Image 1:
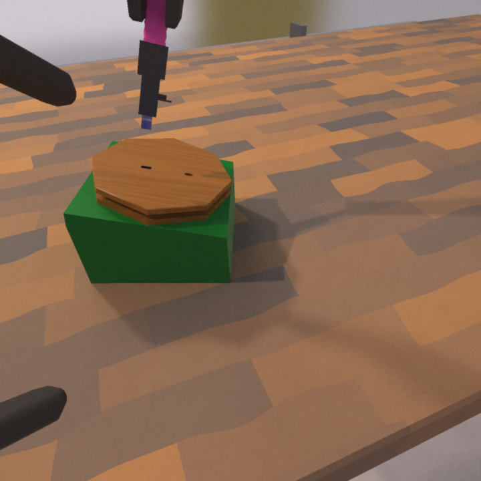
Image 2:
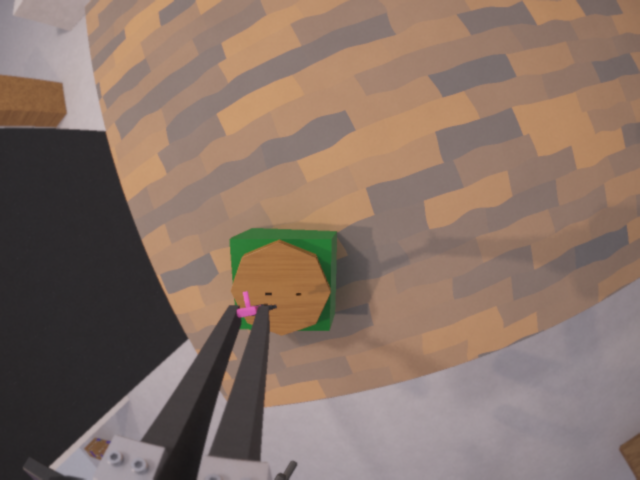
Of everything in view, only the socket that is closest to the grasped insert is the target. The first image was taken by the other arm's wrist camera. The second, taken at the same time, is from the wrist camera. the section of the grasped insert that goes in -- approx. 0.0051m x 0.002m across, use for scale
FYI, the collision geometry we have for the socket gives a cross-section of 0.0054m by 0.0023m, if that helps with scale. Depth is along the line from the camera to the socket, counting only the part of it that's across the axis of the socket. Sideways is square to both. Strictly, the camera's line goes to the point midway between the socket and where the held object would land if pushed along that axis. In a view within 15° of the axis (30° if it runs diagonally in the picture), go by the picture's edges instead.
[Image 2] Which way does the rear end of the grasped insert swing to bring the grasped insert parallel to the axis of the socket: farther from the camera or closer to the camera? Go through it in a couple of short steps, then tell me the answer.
Tip at [264, 308]
50 mm back along its center line: [249, 311]
If it were straight, that would be at [250, 347]
The difference has a component of 29.5 px closer to the camera
At about 1.54 px/mm, that's 29.5 / 1.54 = 19.2 mm
Its rear end leans asin(19.2 / 50) = 23° that way, so its tip points farther from the camera
Answer: farther

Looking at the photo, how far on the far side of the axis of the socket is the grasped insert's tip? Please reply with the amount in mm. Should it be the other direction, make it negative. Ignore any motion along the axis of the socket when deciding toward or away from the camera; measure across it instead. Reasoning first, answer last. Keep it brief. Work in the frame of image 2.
Image 2: tip at [264, 308], socket at [268, 294]
Image 1: tip at [145, 129], socket at [146, 167]
Let g be the gap along the axis, d the offset away from image 2's camera, and s the offset to the right in image 2
s ≈ 0.6 mm
In image 2 it looks 10.8 mm out along the axis: 0.41 g + 0.91 d = 10.8
In image 1 it looks 18.9 mm out along the axis: 0.86 g - 0.43 d - 0.28 s = 18.9
Solving: g = 22.9 mm, d = 1.5 mm
Answer: 1.5

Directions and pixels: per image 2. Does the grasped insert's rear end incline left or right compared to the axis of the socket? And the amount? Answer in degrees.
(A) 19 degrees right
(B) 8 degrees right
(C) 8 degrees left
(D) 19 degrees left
C
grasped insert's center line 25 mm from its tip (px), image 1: [151, 75]
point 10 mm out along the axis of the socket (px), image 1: [146, 150]
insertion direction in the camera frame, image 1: [-0.18, 0.75, 0.64]
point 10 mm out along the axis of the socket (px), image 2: [266, 299]
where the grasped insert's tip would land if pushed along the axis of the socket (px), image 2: [268, 296]
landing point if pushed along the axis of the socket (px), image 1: [145, 168]
